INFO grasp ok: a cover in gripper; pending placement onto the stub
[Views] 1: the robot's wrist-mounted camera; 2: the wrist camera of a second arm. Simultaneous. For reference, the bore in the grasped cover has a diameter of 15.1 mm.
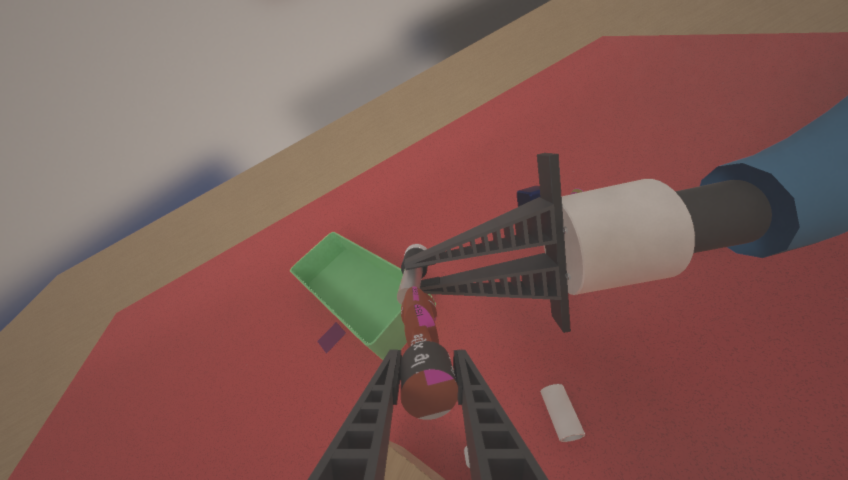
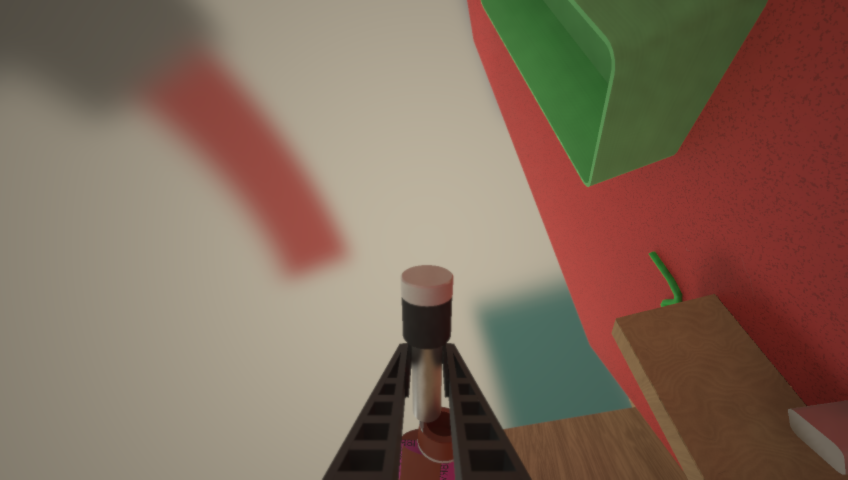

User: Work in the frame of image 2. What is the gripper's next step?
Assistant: Tilt the cover's tail end 4° to the right and 10° away from the viewer, pivoting on its leading end. Move the cover 7 mm to the left and 5 mm away from the viewer. Then push it straight on.
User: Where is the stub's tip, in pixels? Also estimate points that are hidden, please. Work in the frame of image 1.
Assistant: [407, 297]
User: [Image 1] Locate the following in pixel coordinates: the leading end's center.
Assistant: [418, 307]
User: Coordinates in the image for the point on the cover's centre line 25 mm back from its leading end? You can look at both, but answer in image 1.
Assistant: [420, 327]
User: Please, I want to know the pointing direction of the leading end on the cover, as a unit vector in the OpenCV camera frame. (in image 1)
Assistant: [-0.09, -0.23, 0.97]
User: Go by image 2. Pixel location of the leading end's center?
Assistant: [442, 423]
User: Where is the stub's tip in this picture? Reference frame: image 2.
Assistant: [426, 409]
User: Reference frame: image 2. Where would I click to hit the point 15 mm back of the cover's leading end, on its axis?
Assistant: [439, 450]
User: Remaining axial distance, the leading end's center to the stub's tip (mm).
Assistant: 2 mm
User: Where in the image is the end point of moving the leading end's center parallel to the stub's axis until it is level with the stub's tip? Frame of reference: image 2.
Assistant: [442, 419]
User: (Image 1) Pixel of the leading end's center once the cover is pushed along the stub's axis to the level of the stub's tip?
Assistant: [418, 305]
